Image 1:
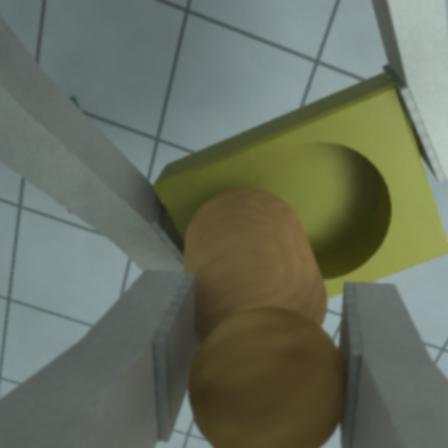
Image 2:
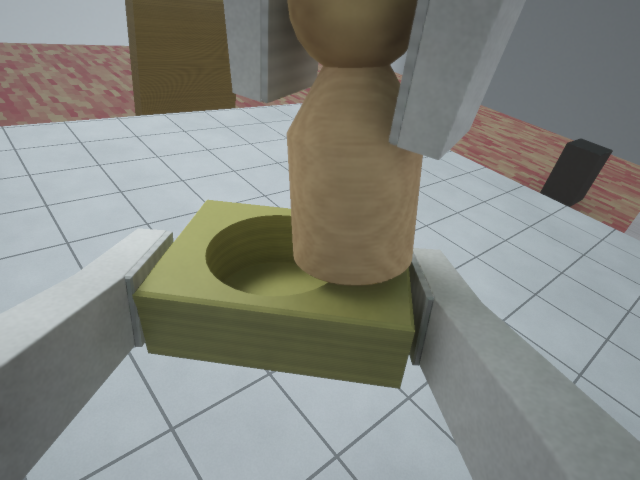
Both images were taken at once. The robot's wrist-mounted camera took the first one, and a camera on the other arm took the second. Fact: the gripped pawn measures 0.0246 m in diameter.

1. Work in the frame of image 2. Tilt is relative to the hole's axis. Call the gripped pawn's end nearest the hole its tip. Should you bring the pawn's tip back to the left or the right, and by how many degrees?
The left, 4°

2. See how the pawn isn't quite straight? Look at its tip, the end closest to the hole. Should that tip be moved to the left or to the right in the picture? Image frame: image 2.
Left

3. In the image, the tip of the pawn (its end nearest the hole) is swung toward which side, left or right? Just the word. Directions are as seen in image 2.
right

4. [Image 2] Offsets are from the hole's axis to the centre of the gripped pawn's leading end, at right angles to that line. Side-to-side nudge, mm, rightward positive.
-16.0 mm

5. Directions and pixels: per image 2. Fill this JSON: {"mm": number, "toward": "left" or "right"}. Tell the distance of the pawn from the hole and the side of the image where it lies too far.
{"mm": 16.0, "toward": "right"}

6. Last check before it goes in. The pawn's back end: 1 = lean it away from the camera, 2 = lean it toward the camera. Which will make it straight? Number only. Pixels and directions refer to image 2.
2

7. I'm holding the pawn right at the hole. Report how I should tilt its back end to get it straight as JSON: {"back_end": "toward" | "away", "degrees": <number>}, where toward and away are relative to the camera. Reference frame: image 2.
{"back_end": "toward", "degrees": 6}

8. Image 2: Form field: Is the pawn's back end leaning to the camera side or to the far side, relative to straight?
The back end leans 6° to the far side.

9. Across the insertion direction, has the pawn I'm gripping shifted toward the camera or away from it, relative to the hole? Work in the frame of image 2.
It has shifted toward the camera.

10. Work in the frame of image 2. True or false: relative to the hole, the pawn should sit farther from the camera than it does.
True
